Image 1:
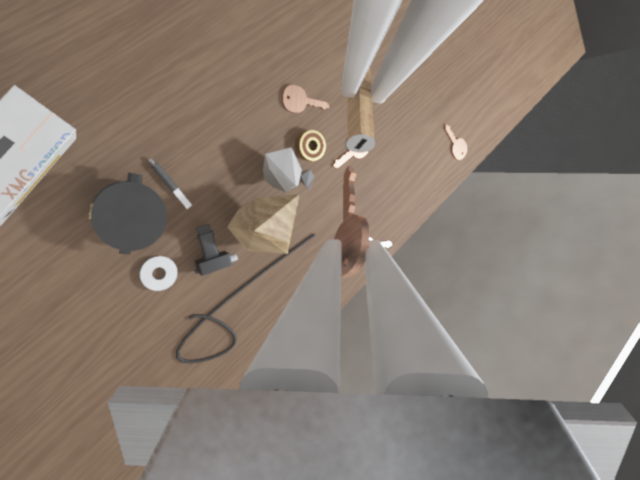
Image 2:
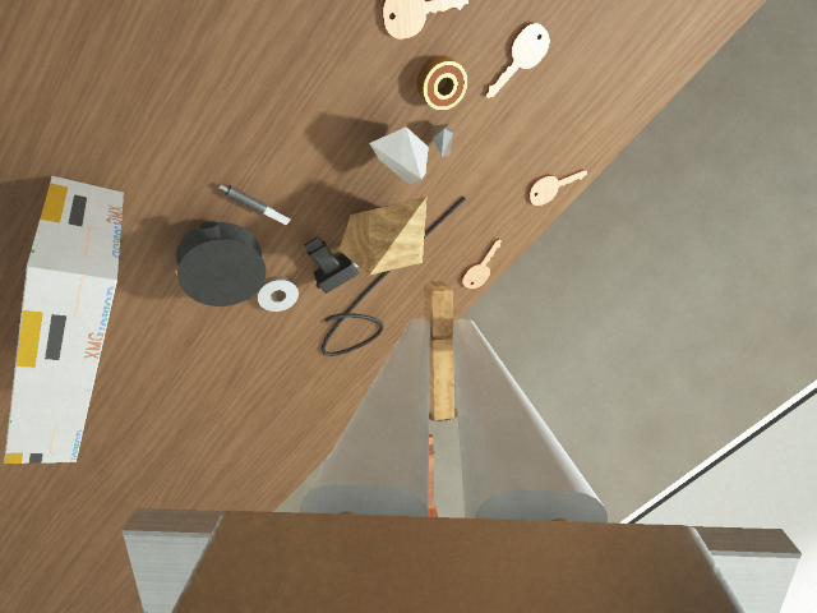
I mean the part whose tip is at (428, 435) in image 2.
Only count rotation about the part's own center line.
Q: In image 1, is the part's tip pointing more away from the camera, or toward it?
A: Away
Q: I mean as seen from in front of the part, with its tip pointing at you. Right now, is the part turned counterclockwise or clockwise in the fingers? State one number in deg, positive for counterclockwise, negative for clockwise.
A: +28
